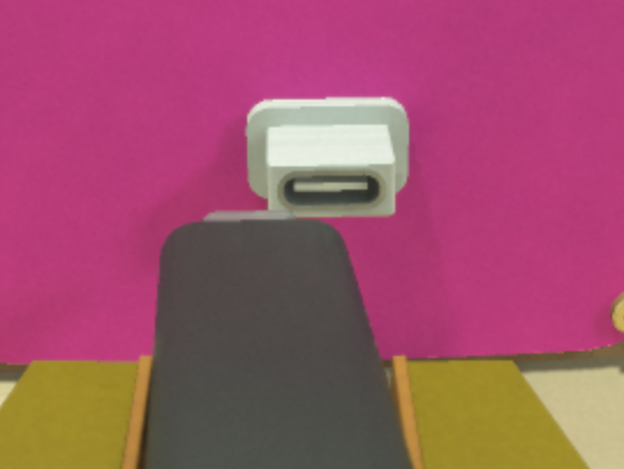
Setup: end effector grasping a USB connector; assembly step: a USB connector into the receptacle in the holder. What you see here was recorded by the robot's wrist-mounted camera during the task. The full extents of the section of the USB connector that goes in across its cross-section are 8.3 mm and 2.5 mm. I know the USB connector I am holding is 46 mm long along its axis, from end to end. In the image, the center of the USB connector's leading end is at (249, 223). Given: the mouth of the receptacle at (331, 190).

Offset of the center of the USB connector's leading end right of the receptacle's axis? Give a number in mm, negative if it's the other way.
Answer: -7.4

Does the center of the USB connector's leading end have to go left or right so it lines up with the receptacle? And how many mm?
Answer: 7.4 mm right

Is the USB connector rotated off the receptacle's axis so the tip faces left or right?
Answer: Left

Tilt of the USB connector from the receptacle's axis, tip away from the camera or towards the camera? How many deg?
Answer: 6° away
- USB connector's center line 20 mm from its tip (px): (261, 329)
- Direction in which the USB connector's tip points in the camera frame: [-0.06, -0.30, 0.95]
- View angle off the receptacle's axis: 27°
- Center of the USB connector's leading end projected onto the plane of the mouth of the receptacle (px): (250, 195)
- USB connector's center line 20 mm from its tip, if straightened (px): (244, 357)
